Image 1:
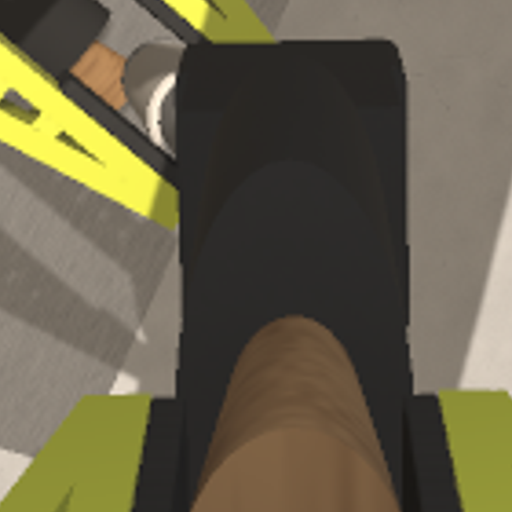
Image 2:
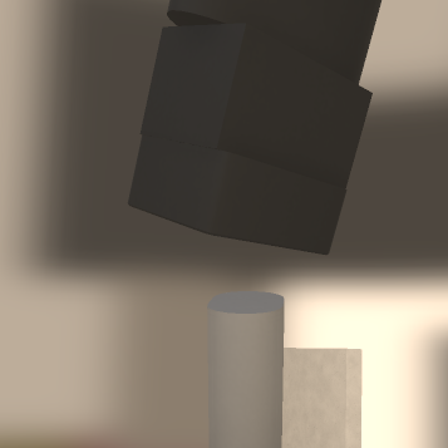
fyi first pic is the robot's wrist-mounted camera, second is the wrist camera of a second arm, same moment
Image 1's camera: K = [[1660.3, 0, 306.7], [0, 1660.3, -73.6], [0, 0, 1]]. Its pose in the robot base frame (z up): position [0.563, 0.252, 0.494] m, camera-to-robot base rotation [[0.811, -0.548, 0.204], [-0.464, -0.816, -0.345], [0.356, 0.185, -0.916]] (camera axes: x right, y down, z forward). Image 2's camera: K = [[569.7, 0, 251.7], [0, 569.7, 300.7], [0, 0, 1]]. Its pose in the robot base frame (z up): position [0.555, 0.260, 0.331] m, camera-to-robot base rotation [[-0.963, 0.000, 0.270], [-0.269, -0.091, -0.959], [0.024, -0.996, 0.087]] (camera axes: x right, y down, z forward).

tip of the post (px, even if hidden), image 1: x=260, y=175
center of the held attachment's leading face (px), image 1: x=292, y=169
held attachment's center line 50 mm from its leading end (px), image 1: x=295, y=403
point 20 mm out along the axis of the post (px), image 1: x=287, y=202
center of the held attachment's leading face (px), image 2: x=230, y=230
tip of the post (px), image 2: x=246, y=301
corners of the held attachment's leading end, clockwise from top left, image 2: x=123, y=204, x=245, y=228, x=332, y=256, x=208, y=234
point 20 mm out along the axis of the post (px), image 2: x=247, y=172
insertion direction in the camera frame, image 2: [-0.01, 0.98, 0.22]
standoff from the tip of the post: 11 mm
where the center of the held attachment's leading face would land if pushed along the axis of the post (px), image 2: x=230, y=301
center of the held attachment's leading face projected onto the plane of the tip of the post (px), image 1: x=277, y=157
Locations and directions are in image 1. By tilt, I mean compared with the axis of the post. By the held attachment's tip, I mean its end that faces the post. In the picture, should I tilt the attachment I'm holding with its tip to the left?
Yes
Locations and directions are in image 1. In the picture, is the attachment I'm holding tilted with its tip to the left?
No
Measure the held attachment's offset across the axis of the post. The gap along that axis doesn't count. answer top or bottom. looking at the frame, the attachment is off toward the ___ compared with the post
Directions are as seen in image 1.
top
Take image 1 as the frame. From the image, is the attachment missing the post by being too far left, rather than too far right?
No
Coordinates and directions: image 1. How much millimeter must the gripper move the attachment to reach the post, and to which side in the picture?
2 mm to the left
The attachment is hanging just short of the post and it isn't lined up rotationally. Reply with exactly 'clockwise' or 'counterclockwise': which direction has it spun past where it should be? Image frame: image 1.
clockwise
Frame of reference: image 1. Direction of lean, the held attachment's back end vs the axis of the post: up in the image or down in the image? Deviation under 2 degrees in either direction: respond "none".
down
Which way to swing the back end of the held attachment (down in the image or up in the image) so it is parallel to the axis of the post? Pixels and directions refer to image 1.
up
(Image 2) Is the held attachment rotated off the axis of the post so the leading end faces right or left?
left
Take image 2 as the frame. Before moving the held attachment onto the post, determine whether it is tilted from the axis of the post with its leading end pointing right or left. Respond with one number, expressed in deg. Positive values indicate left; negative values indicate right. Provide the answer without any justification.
14
